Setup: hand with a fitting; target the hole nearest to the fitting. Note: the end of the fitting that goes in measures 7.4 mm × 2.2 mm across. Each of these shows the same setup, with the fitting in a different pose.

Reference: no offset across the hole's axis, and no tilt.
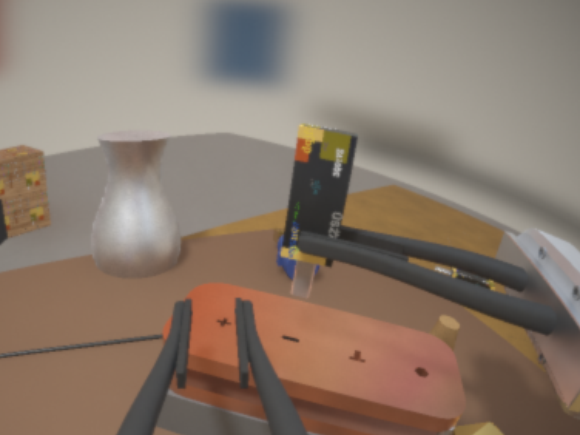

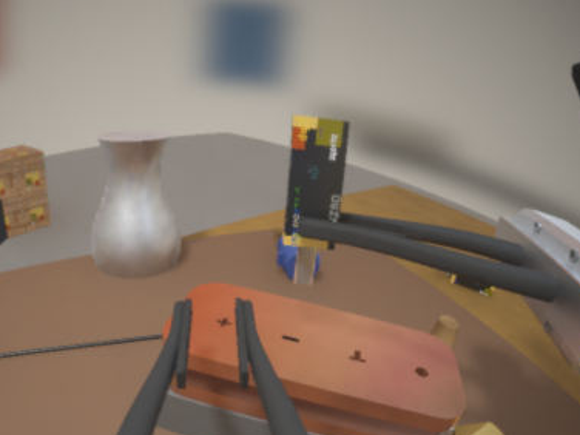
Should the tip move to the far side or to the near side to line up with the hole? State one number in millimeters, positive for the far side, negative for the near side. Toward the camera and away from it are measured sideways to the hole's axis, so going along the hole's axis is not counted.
-5

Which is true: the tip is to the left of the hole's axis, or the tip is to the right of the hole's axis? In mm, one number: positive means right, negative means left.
0

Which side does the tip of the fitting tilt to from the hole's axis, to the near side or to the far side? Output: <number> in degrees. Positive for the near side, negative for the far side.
+4

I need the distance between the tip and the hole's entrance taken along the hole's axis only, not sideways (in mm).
24

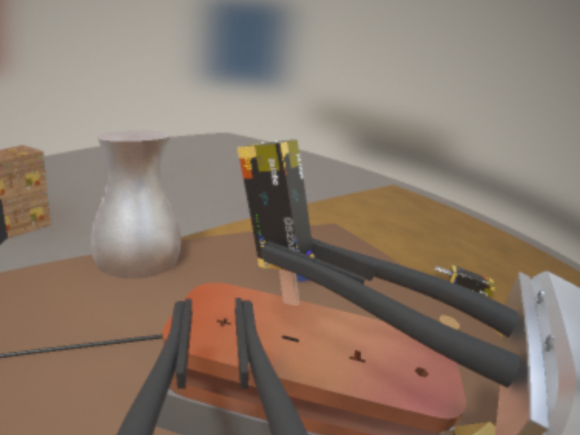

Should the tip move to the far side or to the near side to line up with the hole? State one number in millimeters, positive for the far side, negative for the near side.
-4

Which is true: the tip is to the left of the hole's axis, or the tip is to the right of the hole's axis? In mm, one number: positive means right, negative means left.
-3

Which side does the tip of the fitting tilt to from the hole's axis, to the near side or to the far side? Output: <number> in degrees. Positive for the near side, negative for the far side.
+3

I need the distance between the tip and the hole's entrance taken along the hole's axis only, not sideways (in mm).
15
